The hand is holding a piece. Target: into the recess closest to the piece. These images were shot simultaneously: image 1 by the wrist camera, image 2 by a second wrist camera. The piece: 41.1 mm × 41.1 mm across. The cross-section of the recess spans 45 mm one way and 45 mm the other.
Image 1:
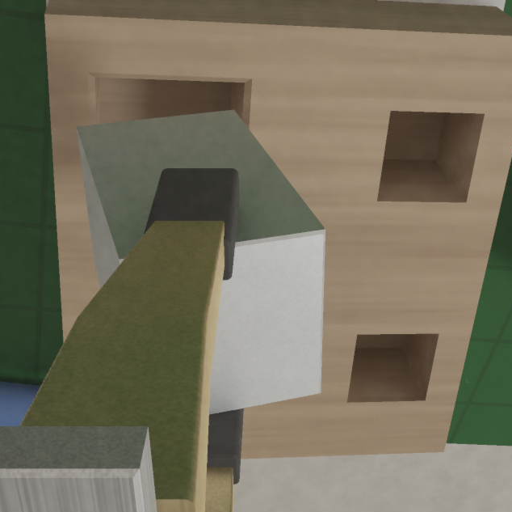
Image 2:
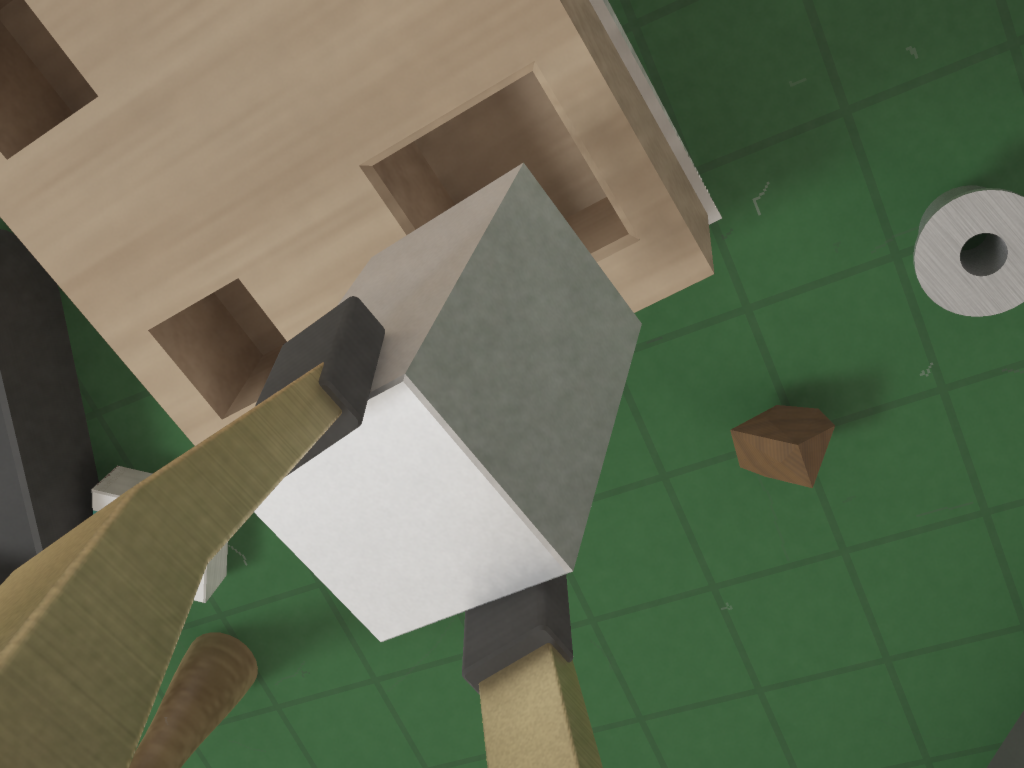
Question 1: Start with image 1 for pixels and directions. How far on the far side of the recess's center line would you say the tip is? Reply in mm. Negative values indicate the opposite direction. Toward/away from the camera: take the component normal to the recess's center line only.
-6.0
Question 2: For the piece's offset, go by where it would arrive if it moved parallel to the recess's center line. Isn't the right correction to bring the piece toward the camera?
No
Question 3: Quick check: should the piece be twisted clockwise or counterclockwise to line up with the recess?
clockwise
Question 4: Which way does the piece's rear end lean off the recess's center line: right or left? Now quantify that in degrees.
9 degrees right
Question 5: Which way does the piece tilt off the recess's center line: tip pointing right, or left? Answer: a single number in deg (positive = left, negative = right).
9
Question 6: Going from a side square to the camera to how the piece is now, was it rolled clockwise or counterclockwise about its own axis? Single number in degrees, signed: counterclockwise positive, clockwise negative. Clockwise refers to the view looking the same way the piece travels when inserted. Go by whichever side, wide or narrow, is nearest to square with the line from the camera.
-19
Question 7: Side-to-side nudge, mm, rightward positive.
3.1 mm
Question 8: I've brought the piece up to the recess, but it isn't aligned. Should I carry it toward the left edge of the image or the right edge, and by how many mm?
The right edge, 3.1 mm
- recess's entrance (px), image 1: (169, 152)
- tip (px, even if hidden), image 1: (162, 189)
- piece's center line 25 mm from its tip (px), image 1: (181, 230)
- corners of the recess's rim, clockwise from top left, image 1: (94, 79), (245, 84), (237, 218), (98, 216)
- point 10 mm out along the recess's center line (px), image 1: (171, 165)
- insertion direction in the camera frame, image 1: [-0.14, -0.53, 0.84]
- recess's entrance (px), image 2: (499, 203)
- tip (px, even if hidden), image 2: (505, 288)
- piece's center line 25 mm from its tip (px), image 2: (473, 354)
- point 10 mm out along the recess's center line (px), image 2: (494, 218)
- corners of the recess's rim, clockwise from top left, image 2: (370, 168), (531, 73), (628, 237), (471, 317)
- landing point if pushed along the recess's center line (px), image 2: (525, 215)
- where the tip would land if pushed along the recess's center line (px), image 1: (158, 134)
